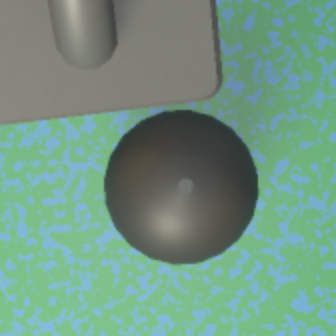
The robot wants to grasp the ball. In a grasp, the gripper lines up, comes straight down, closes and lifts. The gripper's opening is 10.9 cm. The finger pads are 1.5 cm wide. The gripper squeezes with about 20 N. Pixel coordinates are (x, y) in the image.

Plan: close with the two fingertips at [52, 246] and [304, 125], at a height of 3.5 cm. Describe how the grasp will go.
It's held firmly, and lifts cleanly.
